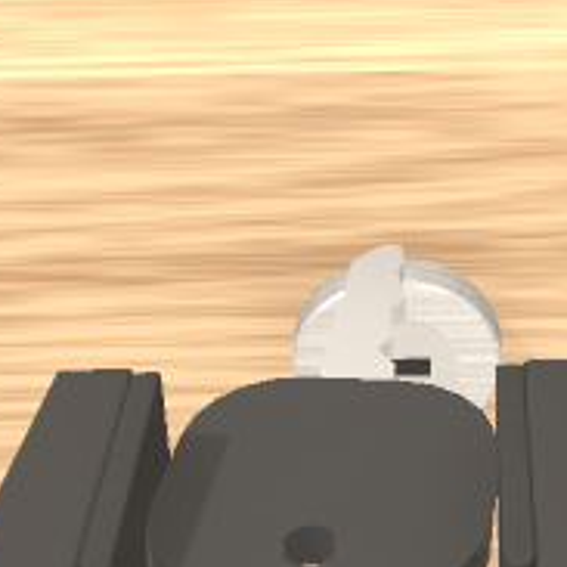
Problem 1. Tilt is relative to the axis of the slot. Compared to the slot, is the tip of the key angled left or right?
Right.

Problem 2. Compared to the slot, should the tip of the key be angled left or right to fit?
Left.

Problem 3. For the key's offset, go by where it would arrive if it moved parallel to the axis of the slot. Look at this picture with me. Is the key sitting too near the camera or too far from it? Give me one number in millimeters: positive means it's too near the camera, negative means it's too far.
+15.8 mm

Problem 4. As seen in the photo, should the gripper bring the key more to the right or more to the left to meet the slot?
It should bring it more to the right.

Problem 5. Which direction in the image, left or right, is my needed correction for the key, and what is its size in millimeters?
Right, 1.0 mm

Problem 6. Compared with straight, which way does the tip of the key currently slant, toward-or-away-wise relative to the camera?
Away from the camera

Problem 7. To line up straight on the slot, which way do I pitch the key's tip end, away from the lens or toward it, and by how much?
Toward the lens, 8°
